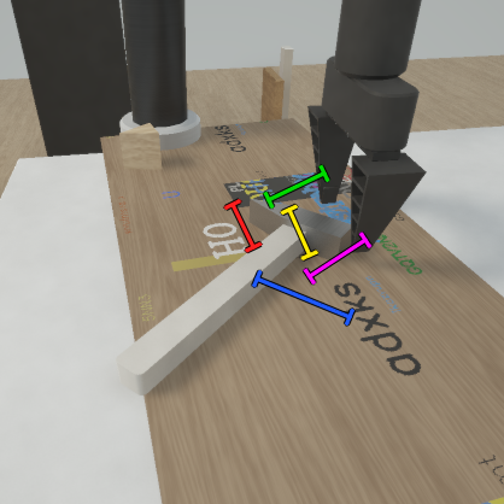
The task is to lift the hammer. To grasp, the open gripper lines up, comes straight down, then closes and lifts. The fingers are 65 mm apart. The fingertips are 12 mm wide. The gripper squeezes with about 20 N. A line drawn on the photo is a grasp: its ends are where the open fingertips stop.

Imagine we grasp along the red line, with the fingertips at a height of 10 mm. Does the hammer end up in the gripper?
No
